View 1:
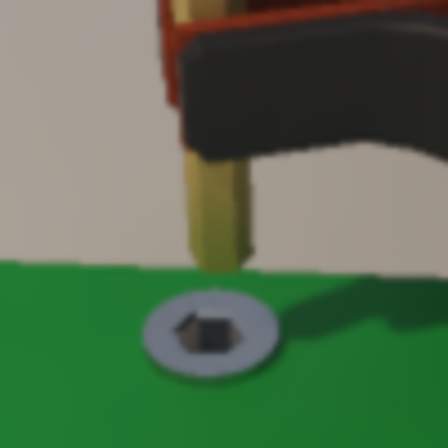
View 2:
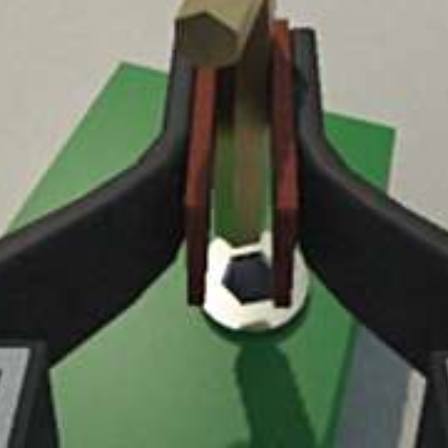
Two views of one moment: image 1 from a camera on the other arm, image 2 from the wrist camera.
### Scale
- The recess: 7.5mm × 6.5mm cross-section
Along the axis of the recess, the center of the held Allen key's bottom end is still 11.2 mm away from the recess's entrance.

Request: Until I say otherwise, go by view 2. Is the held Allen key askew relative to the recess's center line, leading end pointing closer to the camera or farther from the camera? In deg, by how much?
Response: 0 degrees
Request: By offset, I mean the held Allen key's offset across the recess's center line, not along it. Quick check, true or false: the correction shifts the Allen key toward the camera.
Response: False
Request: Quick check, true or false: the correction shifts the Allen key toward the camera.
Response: False
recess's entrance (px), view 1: (210,331)
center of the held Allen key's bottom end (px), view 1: (222,259)
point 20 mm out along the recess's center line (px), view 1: (202,184)
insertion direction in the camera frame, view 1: [0.01, 0.75, 0.66]
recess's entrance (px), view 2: (251,277)
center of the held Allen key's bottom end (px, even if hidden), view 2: (240,229)
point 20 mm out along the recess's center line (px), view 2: (255,171)
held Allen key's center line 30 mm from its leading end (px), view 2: (244,45)
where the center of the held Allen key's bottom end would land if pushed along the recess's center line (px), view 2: (239,286)
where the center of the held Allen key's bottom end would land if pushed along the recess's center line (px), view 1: (226,339)
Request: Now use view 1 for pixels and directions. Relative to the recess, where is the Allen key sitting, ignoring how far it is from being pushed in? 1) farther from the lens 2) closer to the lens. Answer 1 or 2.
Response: 2
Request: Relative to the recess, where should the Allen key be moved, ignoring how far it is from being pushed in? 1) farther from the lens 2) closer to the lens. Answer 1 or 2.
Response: 1
